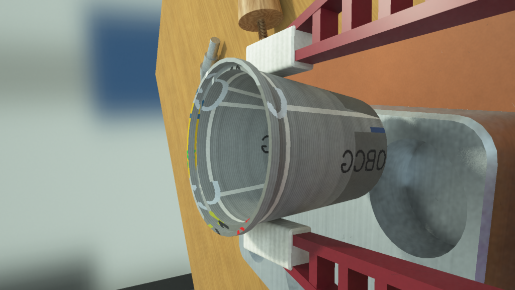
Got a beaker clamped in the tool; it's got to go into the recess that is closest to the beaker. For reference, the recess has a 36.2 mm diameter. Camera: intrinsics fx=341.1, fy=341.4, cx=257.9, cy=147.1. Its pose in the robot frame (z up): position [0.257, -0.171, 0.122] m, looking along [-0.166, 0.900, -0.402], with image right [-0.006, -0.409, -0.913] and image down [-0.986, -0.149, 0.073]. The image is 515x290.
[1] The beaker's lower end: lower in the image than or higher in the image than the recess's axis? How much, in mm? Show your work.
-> Leading end at [343, 148], recess at [410, 197]
Gap along the axis ≈ 14.5 mm
Pushed straight in, it lands at [377, 145]
Its miss has a component of 55.8 px up in the image
Scale that way ≈ 3.13 px/mm
Offset = 55.8 / 3.13 = 17.8 mm
Answer: Higher, 17.8 mm
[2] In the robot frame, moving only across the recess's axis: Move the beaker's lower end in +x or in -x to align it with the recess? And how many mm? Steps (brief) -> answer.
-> Move down in the image ≈ 17.8 mm, along [-0.95, -0.31, 0.00]
Move away from the camera ≈ -9.7 mm, along [-0.31, 0.95, 0.00]
x: 17.8 × -0.95 + -9.7 × -0.31 = -13.9 mm
Answer: -x, 13.9 mm
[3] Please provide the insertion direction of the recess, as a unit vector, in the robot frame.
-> [0.00, 0.00, -1.00]
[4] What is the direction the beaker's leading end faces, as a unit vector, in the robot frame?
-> [-0.11, 0.16, -0.98]
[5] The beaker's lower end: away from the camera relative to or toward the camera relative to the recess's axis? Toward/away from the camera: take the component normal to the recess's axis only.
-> Away
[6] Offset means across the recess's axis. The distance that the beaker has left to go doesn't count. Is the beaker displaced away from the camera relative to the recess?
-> Yes
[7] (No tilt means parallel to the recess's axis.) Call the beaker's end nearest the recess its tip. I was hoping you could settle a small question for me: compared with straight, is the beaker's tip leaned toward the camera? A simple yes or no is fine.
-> No
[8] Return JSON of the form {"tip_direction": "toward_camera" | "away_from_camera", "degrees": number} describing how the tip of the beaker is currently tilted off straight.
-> {"tip_direction": "away_from_camera", "degrees": 11}
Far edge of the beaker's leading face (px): [309, 155]
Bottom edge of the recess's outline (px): [421, 257]
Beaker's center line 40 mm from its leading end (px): [234, 147]
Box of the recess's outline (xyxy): [369, 138, 467, 258]
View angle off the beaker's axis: 42°
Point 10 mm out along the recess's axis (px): [385, 202]
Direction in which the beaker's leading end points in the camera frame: [0.83, 0.01, 0.56]
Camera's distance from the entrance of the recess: 11.5 cm
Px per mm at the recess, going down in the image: 3.3
